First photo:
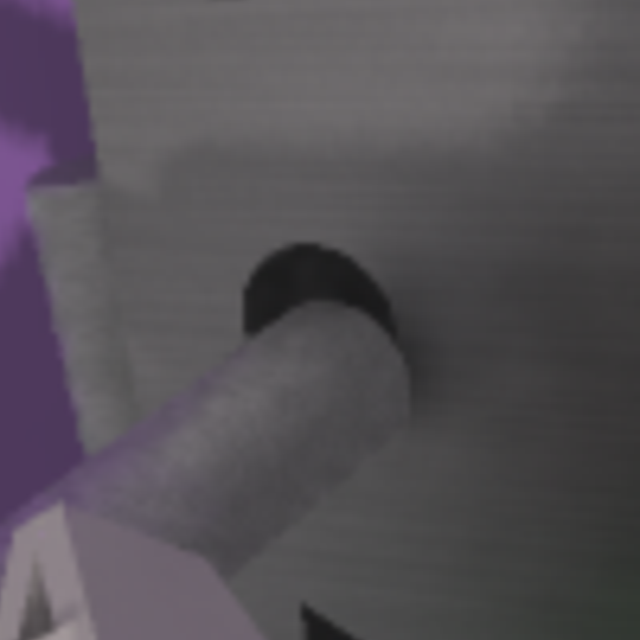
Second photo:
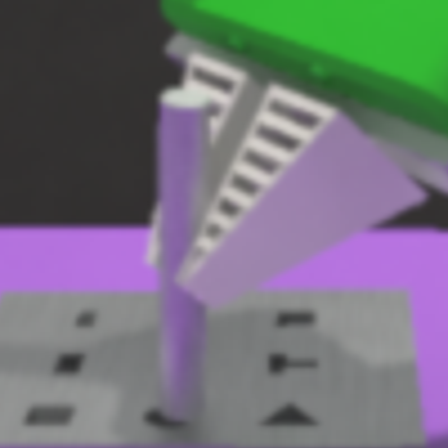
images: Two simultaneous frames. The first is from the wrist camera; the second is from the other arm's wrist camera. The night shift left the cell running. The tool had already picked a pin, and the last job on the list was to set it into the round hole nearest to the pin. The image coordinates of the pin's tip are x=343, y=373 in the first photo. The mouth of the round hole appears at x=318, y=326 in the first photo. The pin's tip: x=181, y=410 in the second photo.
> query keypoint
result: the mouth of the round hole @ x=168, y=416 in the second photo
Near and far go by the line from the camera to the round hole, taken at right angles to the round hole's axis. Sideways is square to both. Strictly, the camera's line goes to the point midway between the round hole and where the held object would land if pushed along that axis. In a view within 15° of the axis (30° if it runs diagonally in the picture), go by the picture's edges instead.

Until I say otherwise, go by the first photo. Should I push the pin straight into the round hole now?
No. Tilt the pin's tail end 6 deg to the near side, pivoting on its tip. Shift the pin 3.1 mm toward the top of the picture. Then guide it straight in.
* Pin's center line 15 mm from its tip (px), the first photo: x=204, y=484
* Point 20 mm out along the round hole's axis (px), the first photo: x=148, y=456
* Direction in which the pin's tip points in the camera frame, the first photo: [0.61, -0.42, 0.67]
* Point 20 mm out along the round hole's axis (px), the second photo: x=164, y=328
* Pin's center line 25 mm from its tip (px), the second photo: x=183, y=304
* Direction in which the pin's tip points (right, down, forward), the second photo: [-0.03, 0.88, 0.47]
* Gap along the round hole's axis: 0.6 mm
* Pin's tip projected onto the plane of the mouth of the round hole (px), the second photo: x=181, y=413
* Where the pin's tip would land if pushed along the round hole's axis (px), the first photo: x=347, y=369
